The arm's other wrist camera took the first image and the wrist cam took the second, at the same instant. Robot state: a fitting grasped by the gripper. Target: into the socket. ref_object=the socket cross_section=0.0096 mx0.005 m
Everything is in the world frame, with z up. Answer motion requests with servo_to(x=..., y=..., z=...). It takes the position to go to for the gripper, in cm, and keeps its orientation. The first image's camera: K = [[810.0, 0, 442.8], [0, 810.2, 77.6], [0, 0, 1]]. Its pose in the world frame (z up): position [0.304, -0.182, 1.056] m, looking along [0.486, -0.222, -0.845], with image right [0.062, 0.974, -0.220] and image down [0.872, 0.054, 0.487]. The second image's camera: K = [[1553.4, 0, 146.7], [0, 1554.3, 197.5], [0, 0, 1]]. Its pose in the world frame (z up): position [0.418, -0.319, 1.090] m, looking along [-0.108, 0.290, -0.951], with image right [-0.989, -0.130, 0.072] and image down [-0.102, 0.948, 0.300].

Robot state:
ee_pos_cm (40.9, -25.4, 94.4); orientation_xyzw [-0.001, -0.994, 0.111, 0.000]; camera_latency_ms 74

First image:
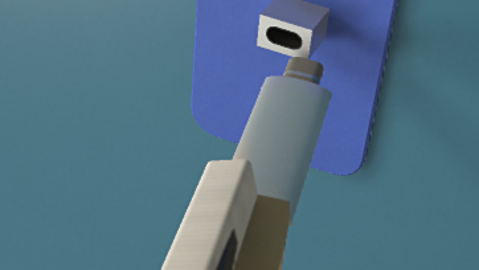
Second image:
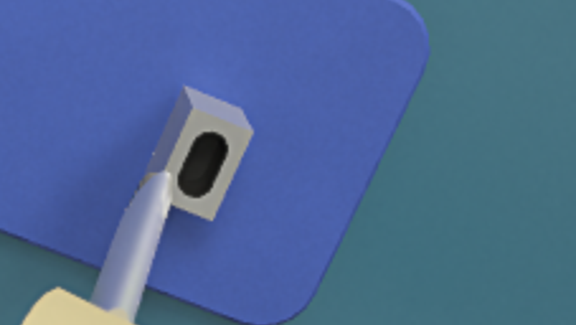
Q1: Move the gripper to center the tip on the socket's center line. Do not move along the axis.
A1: servo_to(x=40.2, y=-25.9, z=94.4)
